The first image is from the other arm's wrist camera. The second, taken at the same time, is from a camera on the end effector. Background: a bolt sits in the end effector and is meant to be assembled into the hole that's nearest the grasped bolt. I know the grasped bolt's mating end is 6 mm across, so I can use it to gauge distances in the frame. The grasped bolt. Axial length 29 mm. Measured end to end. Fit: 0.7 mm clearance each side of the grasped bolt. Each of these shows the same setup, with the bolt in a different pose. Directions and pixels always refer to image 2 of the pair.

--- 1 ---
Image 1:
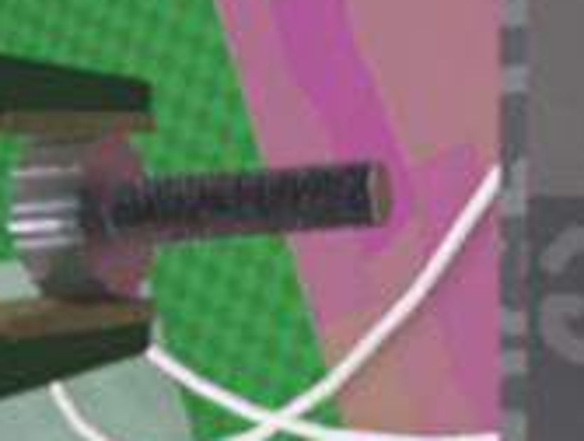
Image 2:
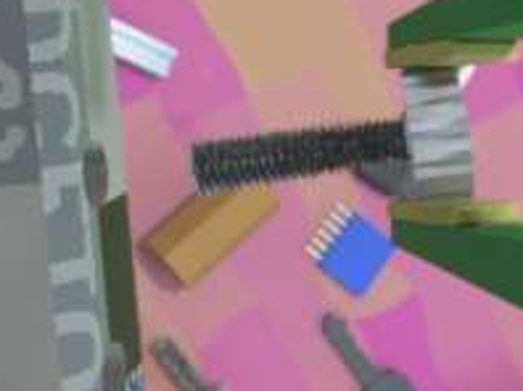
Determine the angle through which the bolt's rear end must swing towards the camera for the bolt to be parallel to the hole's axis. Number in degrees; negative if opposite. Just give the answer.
+4.9
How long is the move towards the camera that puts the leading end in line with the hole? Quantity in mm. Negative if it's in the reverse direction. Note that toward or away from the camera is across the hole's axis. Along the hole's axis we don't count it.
+1
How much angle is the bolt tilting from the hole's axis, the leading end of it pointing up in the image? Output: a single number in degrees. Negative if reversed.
-4.9
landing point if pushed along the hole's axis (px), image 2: (100, 174)

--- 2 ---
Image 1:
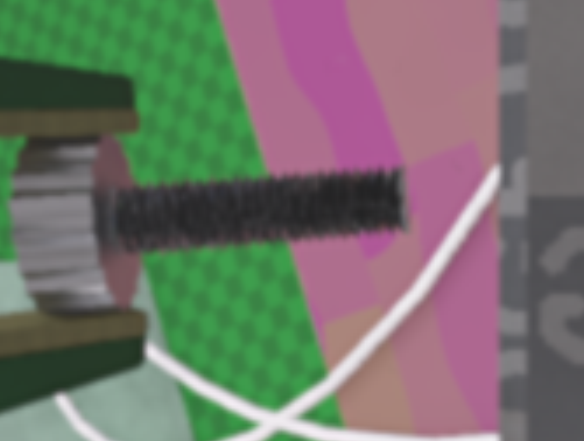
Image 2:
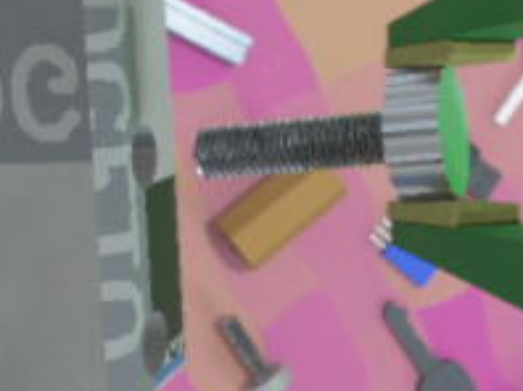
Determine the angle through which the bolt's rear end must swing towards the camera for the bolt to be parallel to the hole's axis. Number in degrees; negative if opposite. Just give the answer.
-6.0
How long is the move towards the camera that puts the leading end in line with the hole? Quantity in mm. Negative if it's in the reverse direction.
-2
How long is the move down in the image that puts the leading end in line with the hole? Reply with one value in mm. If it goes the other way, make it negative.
0
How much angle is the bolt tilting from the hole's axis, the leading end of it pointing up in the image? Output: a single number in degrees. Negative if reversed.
-3.9
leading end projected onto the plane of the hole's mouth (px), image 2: (137, 154)

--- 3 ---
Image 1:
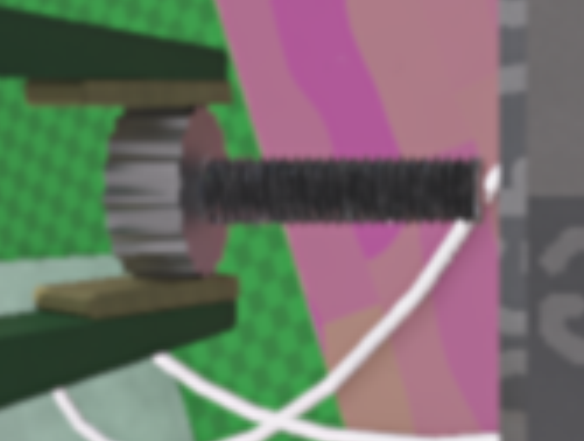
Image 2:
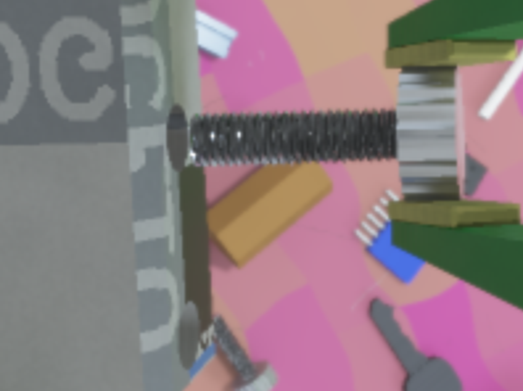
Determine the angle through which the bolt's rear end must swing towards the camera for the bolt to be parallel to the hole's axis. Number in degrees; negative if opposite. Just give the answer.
0.0
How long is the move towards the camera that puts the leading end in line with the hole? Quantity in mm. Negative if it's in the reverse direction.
0
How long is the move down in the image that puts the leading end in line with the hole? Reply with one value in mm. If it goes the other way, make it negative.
0
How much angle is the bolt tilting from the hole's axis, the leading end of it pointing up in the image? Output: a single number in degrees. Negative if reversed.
-0.2
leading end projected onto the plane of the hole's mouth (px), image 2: (178, 140)

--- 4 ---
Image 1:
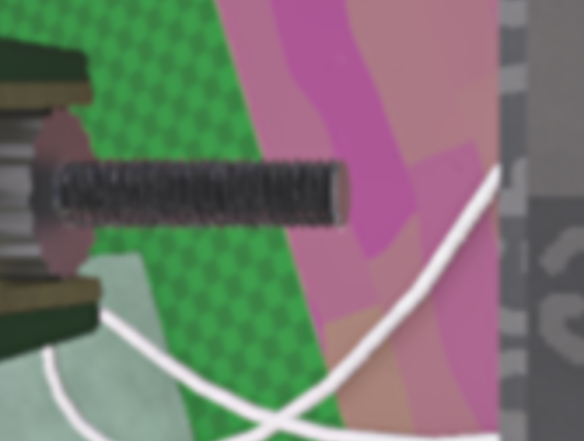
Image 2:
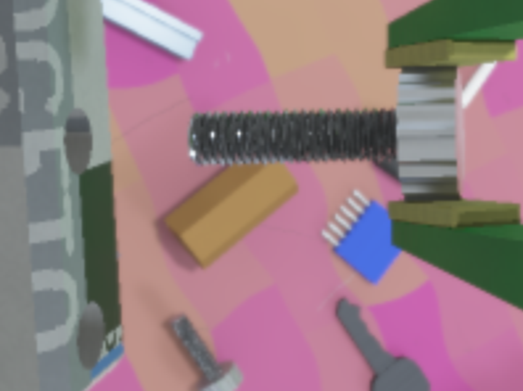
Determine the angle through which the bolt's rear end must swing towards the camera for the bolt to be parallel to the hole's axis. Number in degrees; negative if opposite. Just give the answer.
0.0
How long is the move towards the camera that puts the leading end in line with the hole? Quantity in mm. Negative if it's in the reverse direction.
0
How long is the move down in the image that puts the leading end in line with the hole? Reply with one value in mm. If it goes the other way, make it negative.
0
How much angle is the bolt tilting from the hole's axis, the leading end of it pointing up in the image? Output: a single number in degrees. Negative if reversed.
0.0
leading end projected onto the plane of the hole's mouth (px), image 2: (78, 141)

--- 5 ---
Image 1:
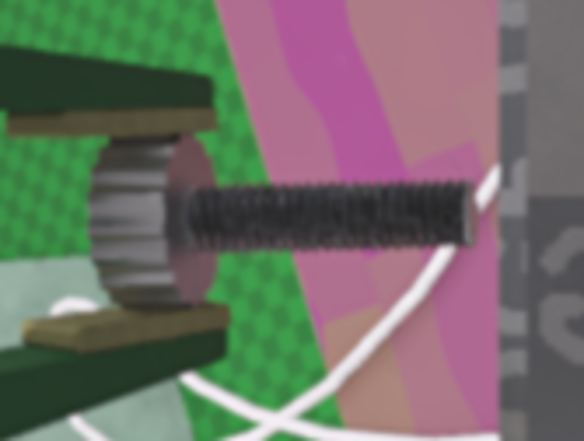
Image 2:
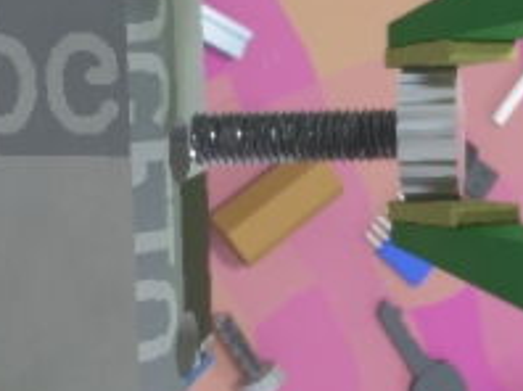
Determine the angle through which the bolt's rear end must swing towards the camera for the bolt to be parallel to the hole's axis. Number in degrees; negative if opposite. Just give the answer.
+1.0
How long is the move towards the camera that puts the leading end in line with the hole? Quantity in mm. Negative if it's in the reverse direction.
-2
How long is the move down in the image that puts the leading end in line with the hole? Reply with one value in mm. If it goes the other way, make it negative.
+1
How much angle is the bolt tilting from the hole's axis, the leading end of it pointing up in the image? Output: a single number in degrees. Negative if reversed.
-1.4
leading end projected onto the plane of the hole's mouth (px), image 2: (174, 138)

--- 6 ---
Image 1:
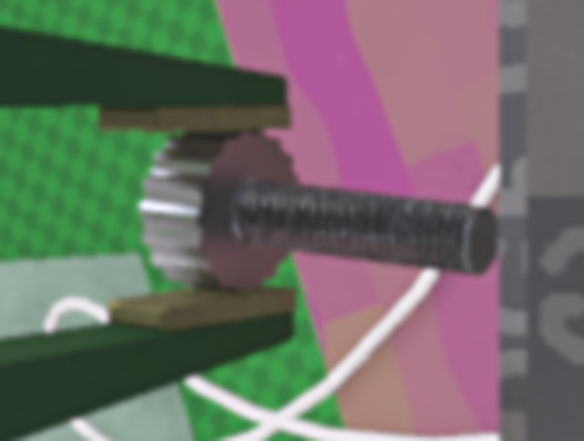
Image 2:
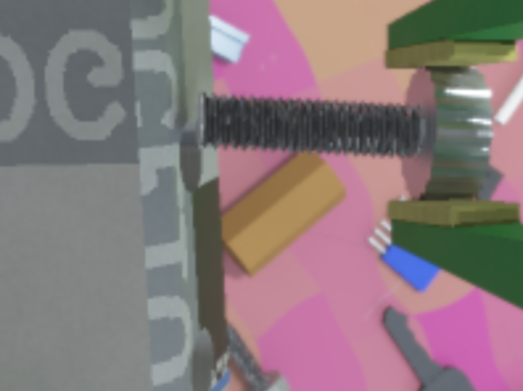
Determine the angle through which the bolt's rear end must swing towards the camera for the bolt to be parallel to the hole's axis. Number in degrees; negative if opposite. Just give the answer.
+22.1
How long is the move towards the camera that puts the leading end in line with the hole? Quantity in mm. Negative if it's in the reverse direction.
-2
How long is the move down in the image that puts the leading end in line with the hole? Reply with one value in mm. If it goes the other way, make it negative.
+4
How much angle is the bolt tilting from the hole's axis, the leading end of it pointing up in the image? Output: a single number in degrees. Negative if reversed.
+4.2
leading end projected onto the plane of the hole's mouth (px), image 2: (182, 120)
